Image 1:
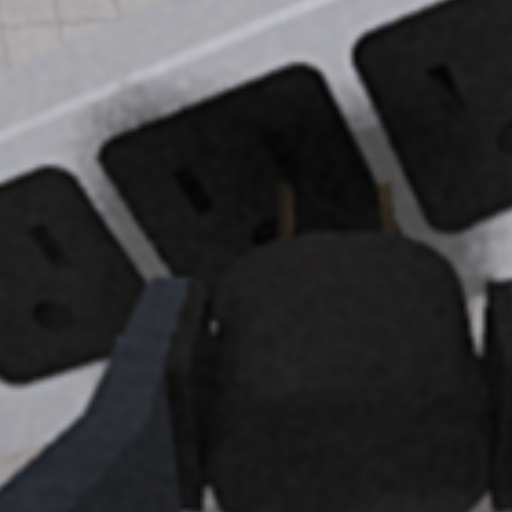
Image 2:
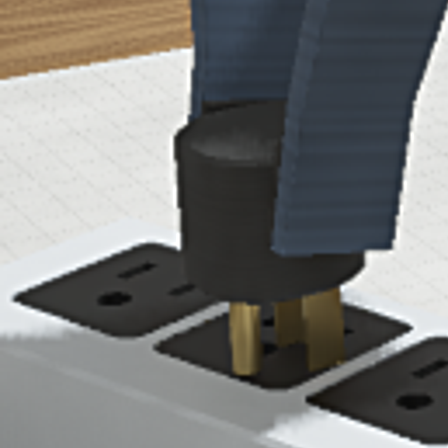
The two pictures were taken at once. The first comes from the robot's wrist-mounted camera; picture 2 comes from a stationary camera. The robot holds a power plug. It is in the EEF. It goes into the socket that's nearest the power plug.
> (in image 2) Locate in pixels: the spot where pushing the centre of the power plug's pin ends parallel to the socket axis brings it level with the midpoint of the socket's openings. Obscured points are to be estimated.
(281, 365)
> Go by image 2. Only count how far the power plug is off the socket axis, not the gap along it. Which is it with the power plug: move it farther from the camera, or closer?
Move it farther from the camera, 11.5 mm.
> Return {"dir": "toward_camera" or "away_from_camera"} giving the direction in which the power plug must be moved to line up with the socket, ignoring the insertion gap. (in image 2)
{"dir": "away_from_camera"}
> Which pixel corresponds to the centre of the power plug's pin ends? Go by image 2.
(281, 362)
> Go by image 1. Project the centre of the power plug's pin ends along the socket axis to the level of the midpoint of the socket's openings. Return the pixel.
(335, 229)
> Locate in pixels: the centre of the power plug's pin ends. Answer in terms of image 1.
(335, 231)
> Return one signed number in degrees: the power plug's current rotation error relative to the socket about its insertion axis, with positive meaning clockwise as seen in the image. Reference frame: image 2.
22
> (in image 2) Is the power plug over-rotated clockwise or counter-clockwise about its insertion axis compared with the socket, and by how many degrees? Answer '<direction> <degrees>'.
clockwise 22
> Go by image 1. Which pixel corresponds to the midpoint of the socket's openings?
(255, 203)
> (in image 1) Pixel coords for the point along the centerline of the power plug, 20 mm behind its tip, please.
(342, 337)
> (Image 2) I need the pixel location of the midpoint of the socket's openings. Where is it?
(284, 337)
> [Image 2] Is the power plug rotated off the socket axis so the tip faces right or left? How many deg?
3 degrees right
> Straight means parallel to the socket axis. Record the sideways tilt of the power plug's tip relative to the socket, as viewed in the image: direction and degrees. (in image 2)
Right, 3°
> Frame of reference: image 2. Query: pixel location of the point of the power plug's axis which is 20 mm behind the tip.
(274, 250)
